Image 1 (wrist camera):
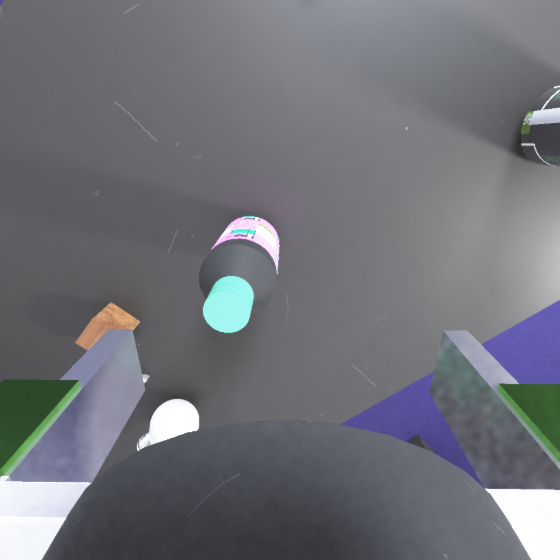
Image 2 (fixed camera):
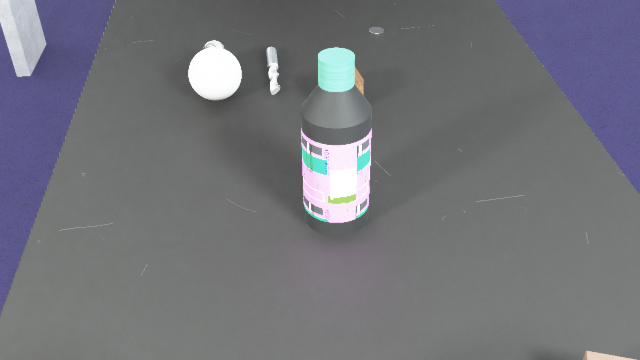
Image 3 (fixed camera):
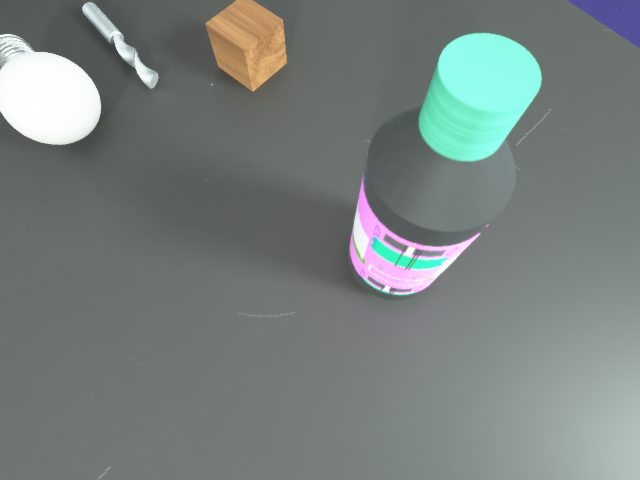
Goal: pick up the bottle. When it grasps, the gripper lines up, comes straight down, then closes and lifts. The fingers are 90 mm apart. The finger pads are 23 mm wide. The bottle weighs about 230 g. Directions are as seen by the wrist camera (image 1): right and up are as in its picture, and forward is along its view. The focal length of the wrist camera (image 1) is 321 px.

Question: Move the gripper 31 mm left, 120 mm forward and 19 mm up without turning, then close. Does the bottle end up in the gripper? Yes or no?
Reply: Yes

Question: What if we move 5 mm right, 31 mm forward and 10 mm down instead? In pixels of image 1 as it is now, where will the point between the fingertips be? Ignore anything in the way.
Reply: [298, 365]

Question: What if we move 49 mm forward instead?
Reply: [284, 333]

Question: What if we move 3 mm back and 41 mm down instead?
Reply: [286, 502]

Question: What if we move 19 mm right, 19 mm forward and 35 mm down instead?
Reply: [336, 442]

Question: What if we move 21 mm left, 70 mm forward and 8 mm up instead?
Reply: [243, 310]

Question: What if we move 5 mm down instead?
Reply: [286, 377]

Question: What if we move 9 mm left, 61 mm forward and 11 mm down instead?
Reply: [265, 350]
